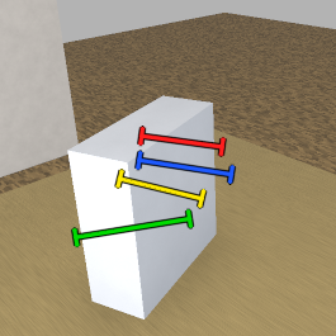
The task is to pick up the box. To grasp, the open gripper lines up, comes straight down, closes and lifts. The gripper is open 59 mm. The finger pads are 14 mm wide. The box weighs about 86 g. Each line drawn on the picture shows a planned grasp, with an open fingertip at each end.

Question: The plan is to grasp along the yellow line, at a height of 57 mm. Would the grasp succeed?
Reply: Yes
